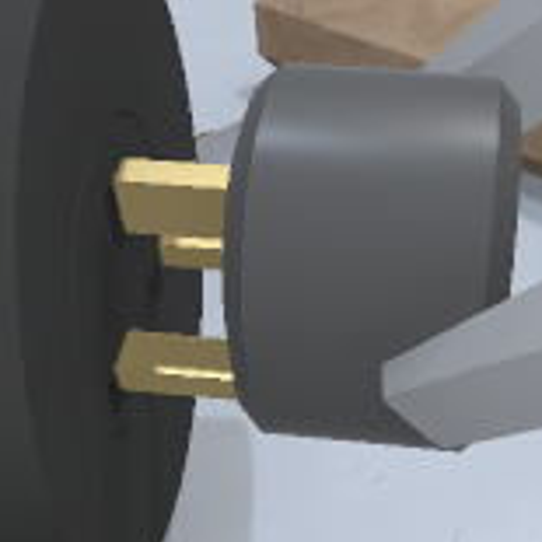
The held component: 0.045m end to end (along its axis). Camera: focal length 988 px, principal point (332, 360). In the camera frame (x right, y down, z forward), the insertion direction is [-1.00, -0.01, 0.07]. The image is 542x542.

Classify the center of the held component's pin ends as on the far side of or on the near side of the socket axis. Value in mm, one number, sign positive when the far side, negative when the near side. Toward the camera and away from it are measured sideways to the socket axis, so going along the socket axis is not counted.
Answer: -3
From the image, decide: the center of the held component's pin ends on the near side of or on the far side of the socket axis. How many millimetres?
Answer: Near side, 3 mm
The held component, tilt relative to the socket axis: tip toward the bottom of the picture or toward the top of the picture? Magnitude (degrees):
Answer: Up, 4 deg
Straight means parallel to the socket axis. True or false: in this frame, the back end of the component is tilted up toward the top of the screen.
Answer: False
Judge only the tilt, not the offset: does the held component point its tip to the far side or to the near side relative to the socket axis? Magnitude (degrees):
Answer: Far side, 2 deg
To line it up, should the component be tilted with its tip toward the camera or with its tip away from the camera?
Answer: Tilt it 2° with its tip toward the camera.
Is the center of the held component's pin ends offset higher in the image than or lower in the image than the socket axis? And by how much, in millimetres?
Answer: Higher, 4 mm
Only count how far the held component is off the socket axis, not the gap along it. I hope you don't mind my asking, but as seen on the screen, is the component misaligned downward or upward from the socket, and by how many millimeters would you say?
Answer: Upward, 4 mm
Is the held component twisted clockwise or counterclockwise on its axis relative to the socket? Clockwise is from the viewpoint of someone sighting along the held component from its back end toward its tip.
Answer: Counterclockwise
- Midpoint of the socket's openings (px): (126, 272)
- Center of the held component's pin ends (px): (131, 242)
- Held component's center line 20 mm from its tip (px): (291, 255)
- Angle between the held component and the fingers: 37 deg
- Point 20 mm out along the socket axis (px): (282, 273)
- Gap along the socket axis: 2 mm
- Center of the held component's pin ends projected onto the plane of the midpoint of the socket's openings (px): (119, 242)
